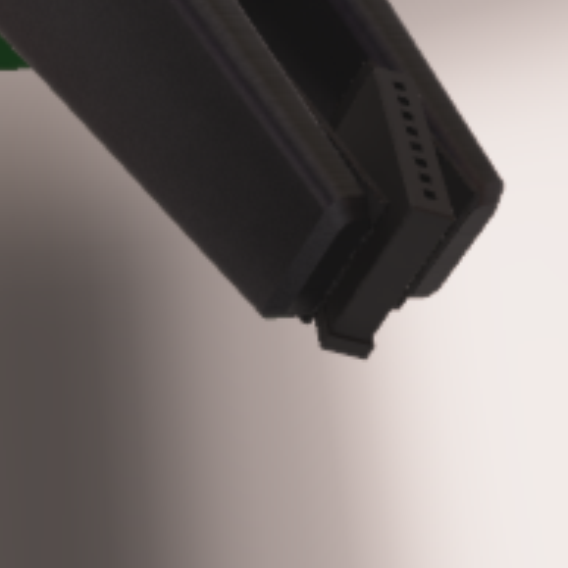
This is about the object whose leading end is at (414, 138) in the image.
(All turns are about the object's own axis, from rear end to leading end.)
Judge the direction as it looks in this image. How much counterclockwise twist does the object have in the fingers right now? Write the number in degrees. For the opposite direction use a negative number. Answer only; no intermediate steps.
-27
